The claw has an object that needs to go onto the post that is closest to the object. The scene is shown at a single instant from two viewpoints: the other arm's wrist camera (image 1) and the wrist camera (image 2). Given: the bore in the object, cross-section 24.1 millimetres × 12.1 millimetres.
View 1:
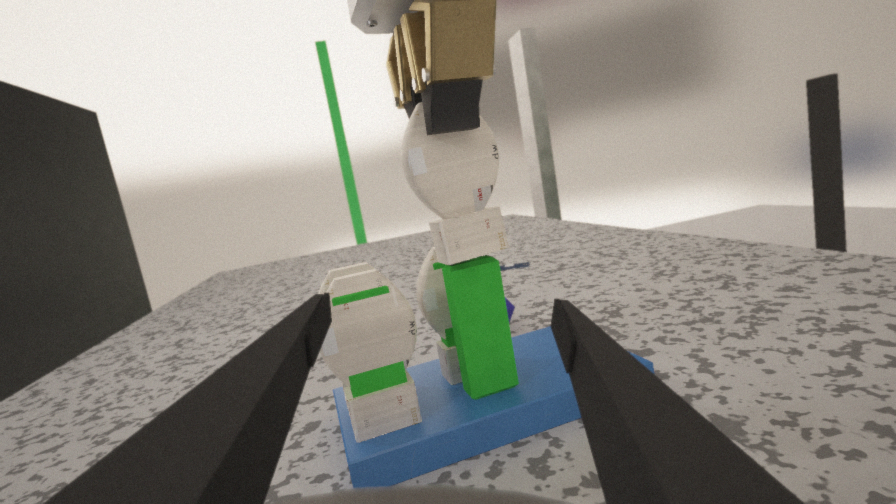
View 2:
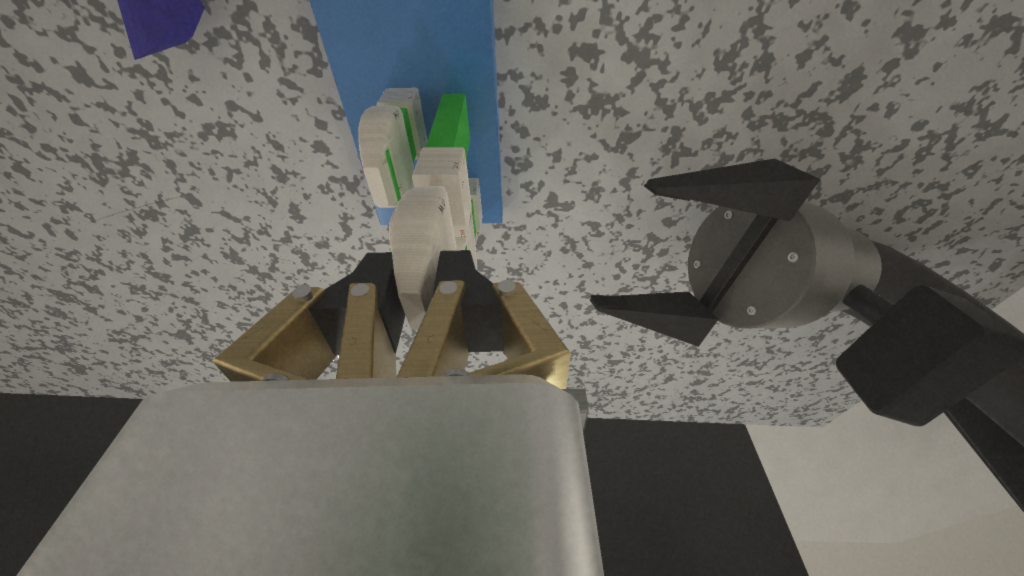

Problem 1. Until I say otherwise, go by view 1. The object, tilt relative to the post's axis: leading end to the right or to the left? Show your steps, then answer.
Leading end at (473, 255)
50 mm back along its center line: (446, 142)
If it were straight, that would be at (453, 140)
The difference has a component of 7.1 px to the left
At about 2.36 px/mm, that's 7.1 / 2.36 = 3.0 mm
Its tail end leans asin(3.0 / 50) = 3° that way, so its leading end points to the right
Answer: right
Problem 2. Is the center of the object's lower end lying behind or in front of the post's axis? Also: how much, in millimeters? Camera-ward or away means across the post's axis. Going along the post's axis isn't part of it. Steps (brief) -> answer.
View 1: leading end at (473, 255), post at (469, 260)
View 2: leading end at (448, 179), post at (442, 179)
Let g be the gap along the axis, d the offset away from view 1's camera, and s the offset to the right in view 1
s ≈ 2.1 mm
In view 1 it looks 1.9 mm out along the axis: 0.98 g + 0.18 d = 1.9
In view 2 it looks 2.3 mm across the axis (right is positive): -1.0 d - 0.01 s = 2.3
Solving: g = 2.4 mm, d = -2.3 mm
Answer: 2.3 mm in front
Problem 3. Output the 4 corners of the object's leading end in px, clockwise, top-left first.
(437, 262), (495, 246), (510, 247), (448, 265)
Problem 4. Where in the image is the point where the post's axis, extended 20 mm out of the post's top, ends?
(461, 216)
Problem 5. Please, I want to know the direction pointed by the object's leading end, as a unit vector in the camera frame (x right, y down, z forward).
[0.23, 0.96, 0.13]
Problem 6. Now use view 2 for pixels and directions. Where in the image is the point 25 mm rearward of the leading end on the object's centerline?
(438, 219)
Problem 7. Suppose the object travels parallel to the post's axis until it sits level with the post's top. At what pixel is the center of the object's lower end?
(448, 176)
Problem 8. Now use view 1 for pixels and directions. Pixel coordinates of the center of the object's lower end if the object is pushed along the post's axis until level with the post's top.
(474, 260)
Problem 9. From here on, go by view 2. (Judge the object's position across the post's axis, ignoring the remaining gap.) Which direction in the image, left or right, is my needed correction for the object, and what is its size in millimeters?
Left, 2.3 mm
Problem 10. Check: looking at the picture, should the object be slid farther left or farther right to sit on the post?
Farther left
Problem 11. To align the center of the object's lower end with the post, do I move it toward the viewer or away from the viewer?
away
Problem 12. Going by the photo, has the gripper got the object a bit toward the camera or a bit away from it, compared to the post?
A bit toward the camera, 2.1 mm.
